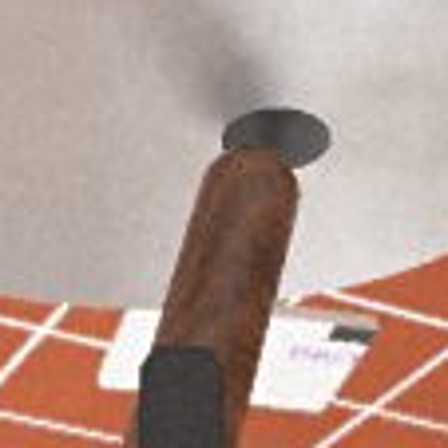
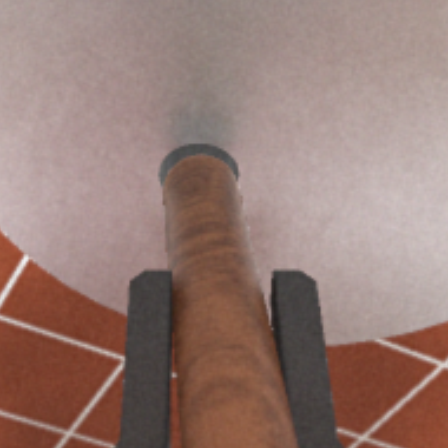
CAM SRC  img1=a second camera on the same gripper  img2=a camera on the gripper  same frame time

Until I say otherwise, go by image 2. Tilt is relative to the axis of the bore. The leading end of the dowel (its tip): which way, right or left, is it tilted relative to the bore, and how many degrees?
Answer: Left, 4°
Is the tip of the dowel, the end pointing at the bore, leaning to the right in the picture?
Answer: No
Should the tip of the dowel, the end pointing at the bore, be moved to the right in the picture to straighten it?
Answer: Yes
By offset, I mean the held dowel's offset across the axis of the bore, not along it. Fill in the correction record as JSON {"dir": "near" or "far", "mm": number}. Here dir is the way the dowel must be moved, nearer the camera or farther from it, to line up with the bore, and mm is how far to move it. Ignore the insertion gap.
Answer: {"dir": "far", "mm": 1}
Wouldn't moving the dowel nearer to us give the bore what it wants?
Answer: No
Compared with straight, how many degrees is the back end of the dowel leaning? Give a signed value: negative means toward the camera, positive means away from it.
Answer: -14°
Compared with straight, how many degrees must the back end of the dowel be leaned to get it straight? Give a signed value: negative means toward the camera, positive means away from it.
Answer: +14°
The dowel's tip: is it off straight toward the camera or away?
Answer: Away, by 14°.
